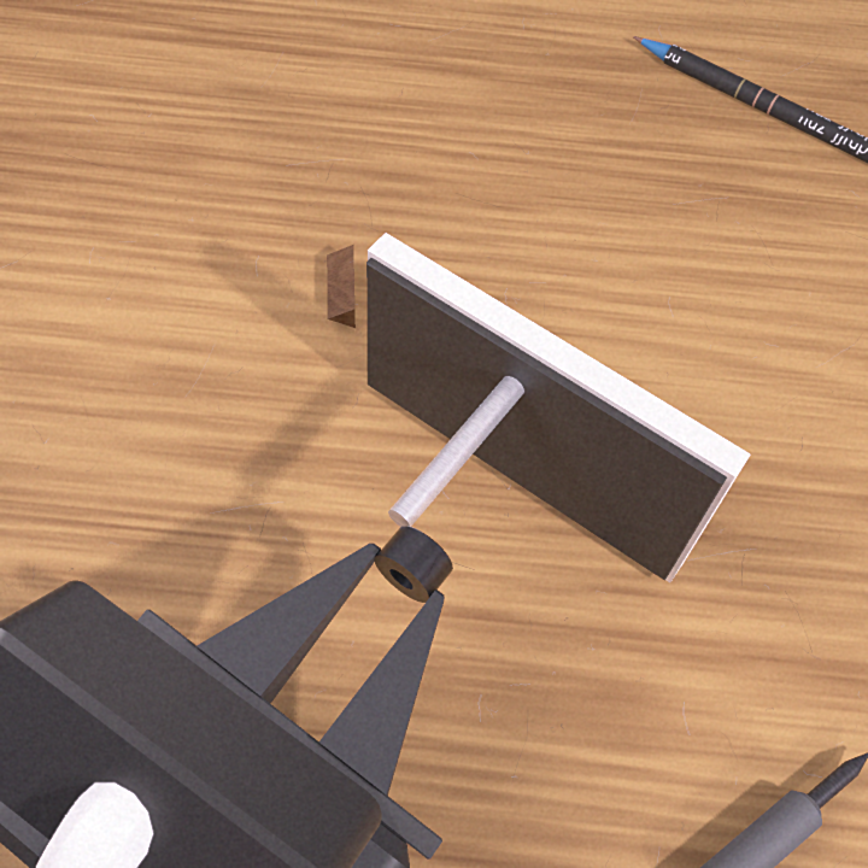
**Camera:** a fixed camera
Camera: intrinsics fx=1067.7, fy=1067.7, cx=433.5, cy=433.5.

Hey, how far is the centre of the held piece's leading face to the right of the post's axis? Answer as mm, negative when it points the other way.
+11.0
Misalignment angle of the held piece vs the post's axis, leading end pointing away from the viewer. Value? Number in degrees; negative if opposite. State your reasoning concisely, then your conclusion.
Leading end at (426,549)
10 mm back along its center line: (404,575)
If it were straight, that would be at (404,575)
The difference has a component of 0.2 px away from the viewer
At about 1.21 px/mm, that's 0.2 / 1.21 = 0.2 mm
Its rear end leans asin(0.2 / 10) = 1° that way, so its leading end points toward the viewer
So: -1
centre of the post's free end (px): (399,519)
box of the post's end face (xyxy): [388, 510, 409, 529]
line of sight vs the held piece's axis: 70°
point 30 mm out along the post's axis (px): (330,599)
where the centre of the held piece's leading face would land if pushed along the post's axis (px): (429,545)
